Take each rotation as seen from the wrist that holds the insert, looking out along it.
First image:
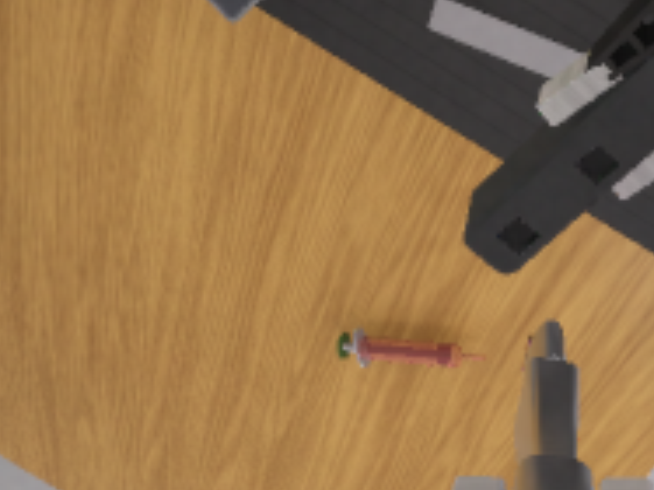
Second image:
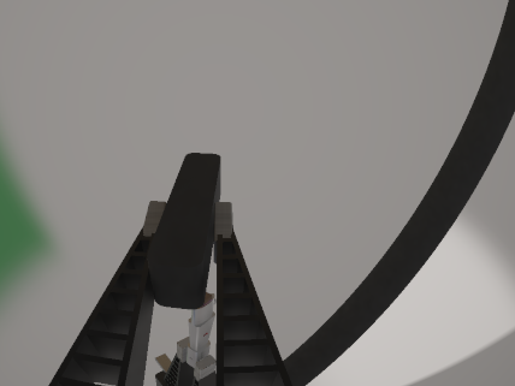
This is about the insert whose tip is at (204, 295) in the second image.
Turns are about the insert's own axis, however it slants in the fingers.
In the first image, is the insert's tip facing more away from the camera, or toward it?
away
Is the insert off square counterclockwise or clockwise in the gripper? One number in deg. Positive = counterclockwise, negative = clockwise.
-13
